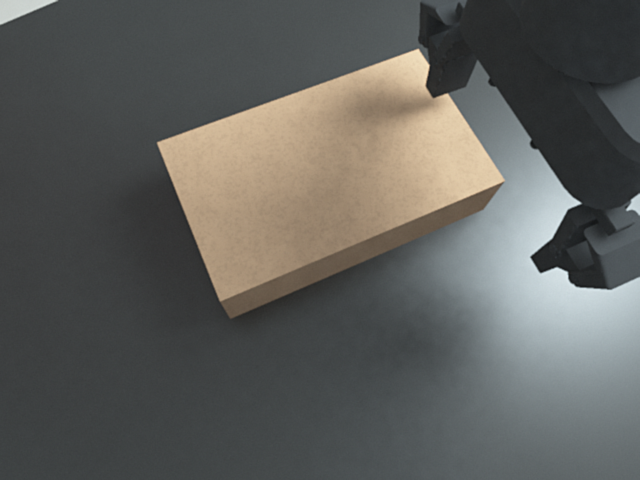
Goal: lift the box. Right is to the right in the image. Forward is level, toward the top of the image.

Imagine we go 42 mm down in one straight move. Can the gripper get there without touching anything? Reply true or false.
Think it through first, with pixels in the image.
Path of the gripper's tip: (495, 165) to (471, 201)
Height above the table: 50 mm to 7 mm
After 13 mm, a finger hits the box at (427, 111).
Answer: false
